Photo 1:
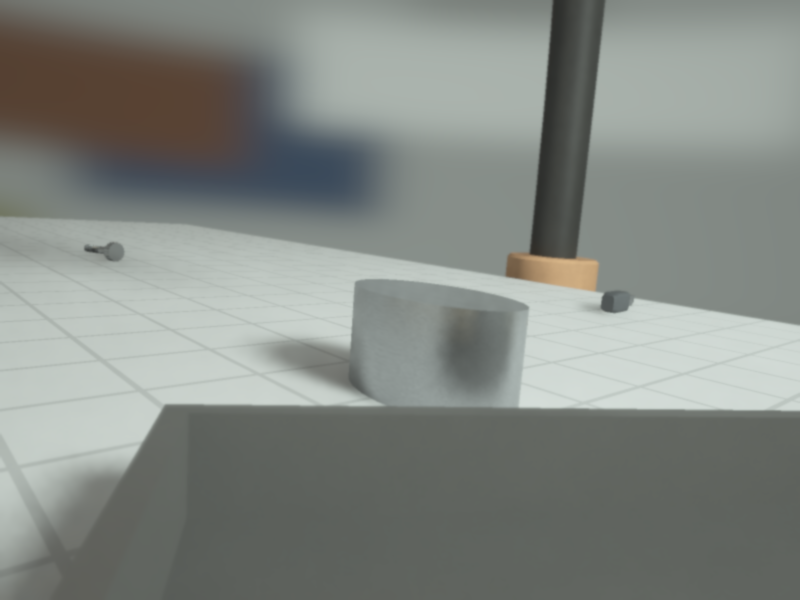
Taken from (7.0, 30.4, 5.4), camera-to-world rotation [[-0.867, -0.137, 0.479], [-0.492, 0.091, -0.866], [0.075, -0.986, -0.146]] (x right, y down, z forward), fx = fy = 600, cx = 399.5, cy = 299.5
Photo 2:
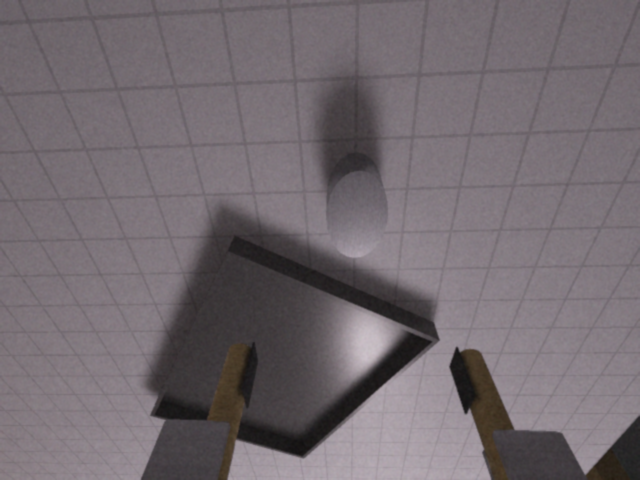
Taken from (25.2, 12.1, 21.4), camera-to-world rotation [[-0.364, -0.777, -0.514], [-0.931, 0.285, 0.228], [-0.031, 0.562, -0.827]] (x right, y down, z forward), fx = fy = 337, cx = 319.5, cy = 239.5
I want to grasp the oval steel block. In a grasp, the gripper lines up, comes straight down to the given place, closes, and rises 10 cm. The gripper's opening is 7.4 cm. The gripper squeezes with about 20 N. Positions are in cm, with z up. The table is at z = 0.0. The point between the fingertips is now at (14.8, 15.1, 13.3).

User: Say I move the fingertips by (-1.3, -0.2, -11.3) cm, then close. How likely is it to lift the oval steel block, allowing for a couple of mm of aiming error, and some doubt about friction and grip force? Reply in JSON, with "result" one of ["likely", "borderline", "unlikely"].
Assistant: {"result": "likely"}

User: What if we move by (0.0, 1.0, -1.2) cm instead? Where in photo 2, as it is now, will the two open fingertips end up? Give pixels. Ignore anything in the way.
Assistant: (241, 332) and (419, 336)

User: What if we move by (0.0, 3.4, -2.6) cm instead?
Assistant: (203, 320) and (361, 323)
